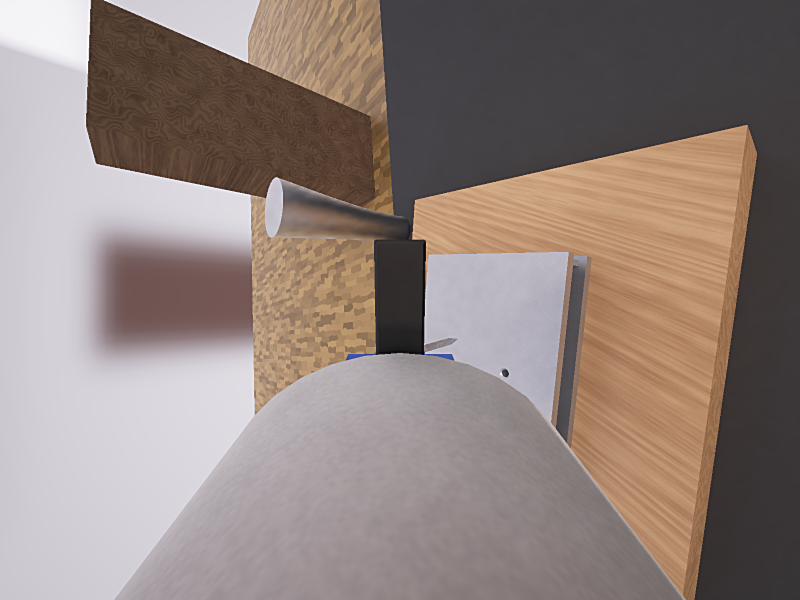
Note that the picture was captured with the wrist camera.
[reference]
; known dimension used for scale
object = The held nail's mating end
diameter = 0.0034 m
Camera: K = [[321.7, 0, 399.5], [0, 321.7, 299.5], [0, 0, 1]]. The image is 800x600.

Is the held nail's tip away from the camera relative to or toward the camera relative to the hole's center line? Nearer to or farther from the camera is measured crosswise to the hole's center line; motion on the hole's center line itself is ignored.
Away
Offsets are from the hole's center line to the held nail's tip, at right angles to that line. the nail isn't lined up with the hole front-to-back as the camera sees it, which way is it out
back, away from the camera
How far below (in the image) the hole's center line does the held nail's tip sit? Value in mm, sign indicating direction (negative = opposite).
-20
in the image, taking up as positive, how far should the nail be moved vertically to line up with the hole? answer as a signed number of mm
-20 mm
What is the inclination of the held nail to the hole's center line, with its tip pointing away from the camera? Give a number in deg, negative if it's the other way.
-5
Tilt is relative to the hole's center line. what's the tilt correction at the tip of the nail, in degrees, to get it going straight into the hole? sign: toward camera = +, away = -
-5°
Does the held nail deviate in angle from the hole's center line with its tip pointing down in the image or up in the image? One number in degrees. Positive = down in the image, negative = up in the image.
-7
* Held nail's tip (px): (457, 339)
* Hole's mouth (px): (504, 373)
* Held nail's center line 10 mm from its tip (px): (442, 343)
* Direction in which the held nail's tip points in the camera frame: [0.81, -0.13, 0.57]
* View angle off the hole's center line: 35°
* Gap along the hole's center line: 29 mm
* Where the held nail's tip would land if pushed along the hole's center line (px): (493, 335)
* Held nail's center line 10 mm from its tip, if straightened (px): (442, 340)
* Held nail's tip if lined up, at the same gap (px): (467, 381)
